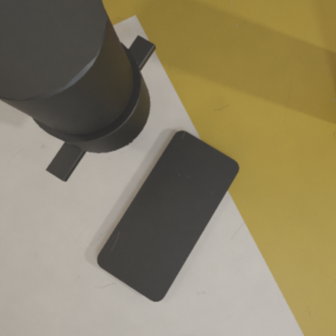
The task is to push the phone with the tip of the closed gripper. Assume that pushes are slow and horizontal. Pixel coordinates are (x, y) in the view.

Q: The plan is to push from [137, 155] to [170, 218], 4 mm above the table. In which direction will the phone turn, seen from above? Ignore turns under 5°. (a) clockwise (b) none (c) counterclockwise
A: b
